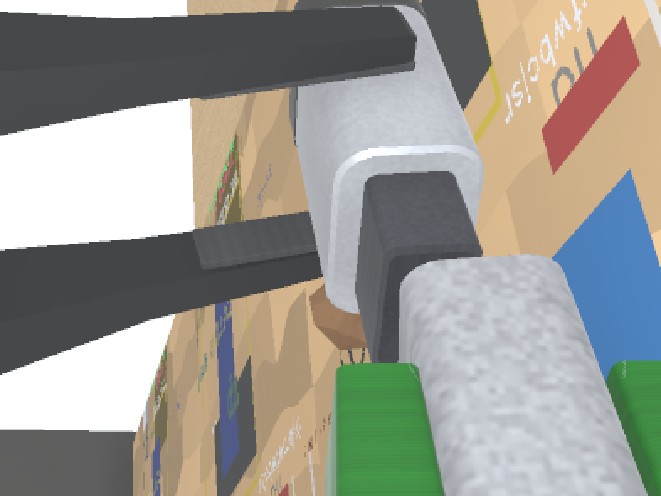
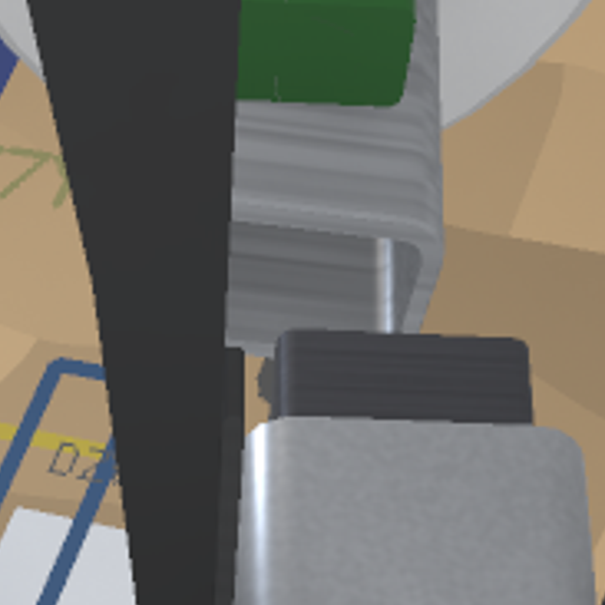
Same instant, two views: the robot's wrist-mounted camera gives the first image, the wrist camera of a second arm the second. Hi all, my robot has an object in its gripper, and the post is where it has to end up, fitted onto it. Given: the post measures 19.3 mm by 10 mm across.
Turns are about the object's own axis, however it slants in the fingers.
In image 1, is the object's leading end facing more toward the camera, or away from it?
Away
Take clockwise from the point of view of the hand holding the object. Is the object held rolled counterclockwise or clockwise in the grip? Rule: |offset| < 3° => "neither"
Counterclockwise
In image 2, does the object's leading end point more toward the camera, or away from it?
Toward
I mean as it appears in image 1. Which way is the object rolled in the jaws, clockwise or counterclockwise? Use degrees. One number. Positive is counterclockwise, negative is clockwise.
5
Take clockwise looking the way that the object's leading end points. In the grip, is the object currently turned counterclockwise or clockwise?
Counterclockwise
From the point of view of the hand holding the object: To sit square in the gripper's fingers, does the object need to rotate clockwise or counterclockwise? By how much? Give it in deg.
Clockwise, 5°
